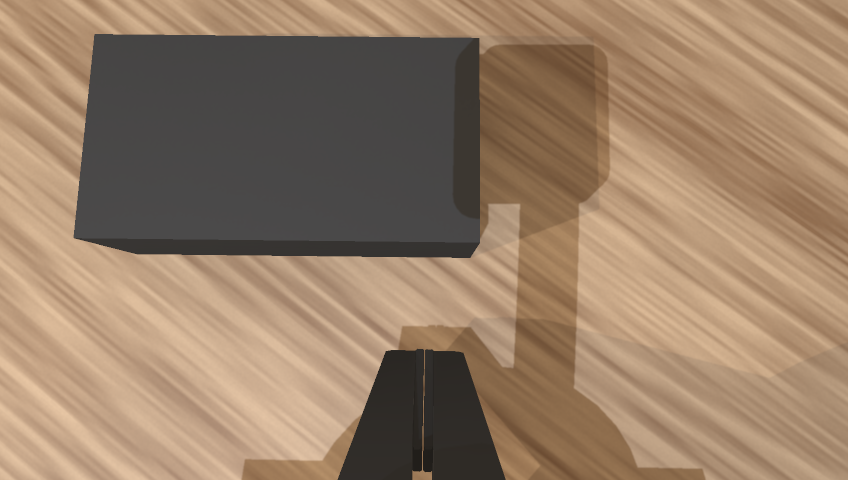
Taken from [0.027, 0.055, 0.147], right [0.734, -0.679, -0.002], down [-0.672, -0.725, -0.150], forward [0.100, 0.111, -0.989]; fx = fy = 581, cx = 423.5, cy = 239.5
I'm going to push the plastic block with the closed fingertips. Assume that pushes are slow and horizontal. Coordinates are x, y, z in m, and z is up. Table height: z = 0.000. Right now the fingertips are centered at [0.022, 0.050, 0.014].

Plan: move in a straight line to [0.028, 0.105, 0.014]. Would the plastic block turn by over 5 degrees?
No.
